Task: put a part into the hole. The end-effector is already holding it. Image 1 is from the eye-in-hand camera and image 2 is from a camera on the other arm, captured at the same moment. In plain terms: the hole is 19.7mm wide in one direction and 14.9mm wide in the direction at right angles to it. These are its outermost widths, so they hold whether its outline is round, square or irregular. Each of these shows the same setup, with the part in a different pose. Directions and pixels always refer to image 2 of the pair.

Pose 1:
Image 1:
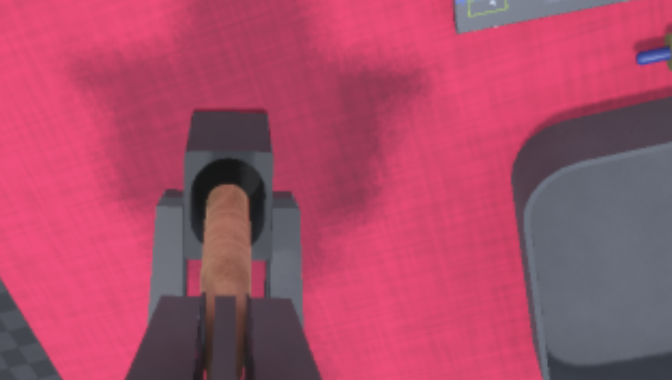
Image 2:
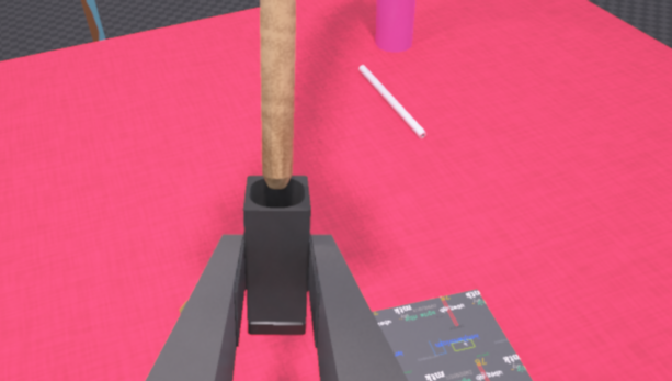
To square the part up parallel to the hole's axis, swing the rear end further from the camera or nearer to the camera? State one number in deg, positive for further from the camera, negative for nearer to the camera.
0
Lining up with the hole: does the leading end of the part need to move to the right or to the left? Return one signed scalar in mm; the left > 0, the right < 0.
0.0
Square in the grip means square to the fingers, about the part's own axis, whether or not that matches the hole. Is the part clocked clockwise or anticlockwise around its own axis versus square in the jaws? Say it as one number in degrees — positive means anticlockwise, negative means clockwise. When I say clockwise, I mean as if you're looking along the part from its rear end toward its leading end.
0
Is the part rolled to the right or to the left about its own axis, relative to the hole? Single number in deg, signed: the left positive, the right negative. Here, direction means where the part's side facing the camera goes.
0
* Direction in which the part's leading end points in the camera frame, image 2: [0.01, 0.84, 0.55]
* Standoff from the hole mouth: 2.6 mm

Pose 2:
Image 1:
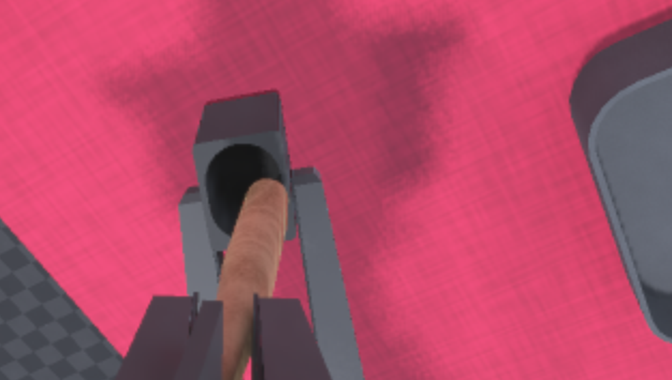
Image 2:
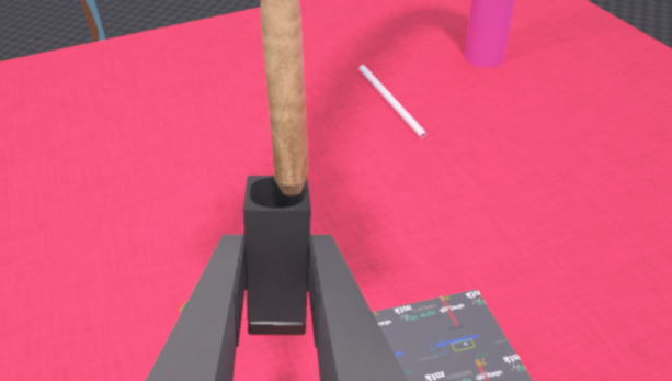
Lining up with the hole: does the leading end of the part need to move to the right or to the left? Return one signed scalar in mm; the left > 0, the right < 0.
4.2
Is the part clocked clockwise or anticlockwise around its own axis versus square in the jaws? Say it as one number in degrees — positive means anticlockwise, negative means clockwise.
0
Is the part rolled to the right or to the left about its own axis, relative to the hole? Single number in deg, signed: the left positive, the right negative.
11
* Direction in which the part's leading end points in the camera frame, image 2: [0.09, 0.83, 0.54]
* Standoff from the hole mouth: 2.1 mm
